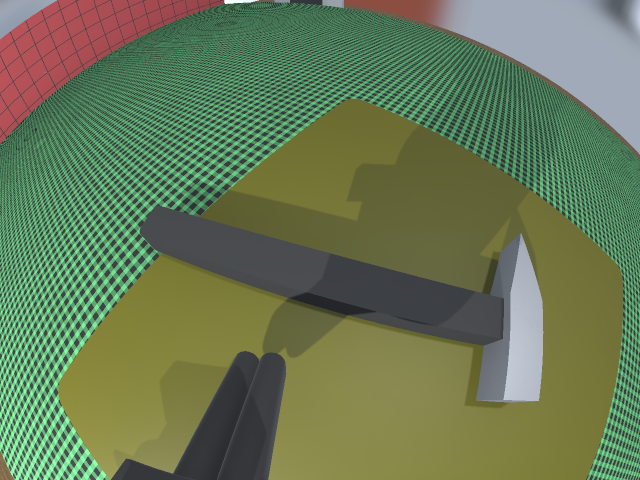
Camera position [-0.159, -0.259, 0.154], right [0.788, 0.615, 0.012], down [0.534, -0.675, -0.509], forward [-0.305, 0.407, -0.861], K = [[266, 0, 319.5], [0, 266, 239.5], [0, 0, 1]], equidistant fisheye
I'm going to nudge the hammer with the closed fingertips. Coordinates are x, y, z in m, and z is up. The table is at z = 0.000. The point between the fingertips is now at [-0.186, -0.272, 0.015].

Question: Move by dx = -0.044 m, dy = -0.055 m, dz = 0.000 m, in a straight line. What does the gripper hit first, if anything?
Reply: Nothing
